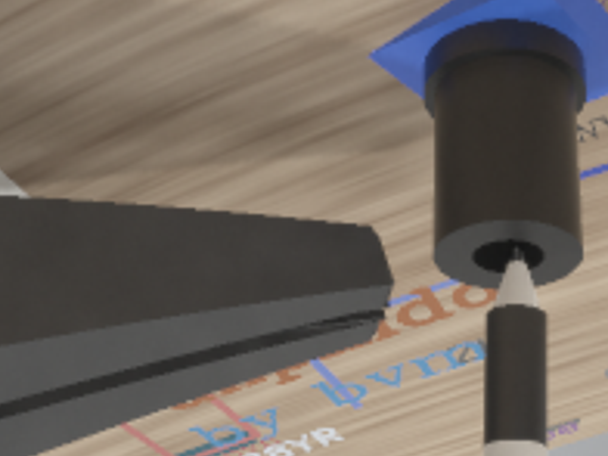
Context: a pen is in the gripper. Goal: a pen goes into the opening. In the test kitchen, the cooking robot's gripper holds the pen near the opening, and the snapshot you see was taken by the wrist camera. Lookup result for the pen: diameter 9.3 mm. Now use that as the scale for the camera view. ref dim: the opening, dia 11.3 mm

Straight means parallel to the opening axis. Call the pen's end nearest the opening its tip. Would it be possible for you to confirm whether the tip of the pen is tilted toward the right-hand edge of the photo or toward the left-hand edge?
It is tilted toward the right-hand edge.

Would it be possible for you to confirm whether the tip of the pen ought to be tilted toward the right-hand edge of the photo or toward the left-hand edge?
It ought to be tilted toward the left-hand edge.

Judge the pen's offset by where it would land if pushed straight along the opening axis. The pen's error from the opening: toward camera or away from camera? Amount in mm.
Toward camera, 3.0 mm.

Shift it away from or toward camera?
Away

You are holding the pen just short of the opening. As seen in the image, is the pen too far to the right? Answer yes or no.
Yes

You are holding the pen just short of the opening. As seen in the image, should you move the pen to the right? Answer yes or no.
No
